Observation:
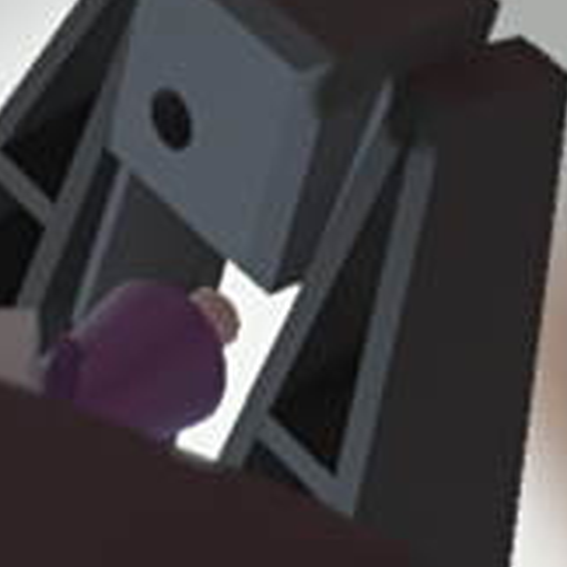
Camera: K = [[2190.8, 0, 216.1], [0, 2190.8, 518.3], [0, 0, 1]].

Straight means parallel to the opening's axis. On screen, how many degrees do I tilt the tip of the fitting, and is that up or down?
7°, down

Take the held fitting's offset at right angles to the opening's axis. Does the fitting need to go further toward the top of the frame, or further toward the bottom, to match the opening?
Further toward the top

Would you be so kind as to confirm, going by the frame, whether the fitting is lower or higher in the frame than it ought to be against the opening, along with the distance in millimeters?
Lower, 12.4 mm

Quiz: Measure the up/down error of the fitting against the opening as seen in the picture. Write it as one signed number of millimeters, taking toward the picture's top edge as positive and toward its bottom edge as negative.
-12.4 mm

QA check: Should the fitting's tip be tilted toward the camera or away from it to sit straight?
The tip should be tilted 14° toward the camera.

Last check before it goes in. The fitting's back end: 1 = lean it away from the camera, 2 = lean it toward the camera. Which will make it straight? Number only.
1

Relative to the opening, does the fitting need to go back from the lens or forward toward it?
Back from the lens, 9.5 mm.

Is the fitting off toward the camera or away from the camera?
toward the camera
